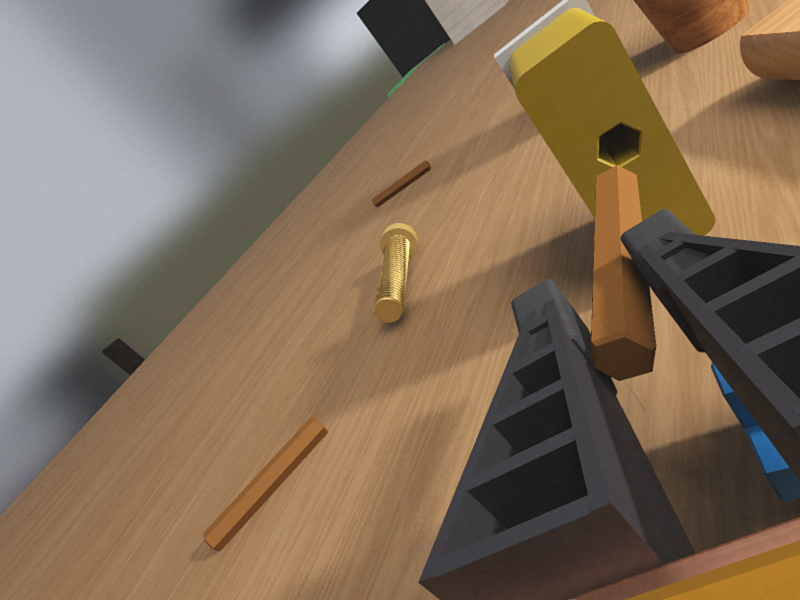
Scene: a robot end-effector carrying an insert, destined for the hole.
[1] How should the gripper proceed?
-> Swing the insert's back end 10 degrees right and 4 degrees toward the top of the picture, pivoting on its tip. Shift the insert 4.5 mm right and 4.0 mm toward the top of the picture. Then slide it straight in.
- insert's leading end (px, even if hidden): (615, 184)
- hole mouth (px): (619, 146)
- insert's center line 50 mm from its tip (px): (619, 292)
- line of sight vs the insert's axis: 24 degrees
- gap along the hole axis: 21.2 mm
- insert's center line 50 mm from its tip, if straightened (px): (673, 280)
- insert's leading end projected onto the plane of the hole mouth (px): (600, 158)
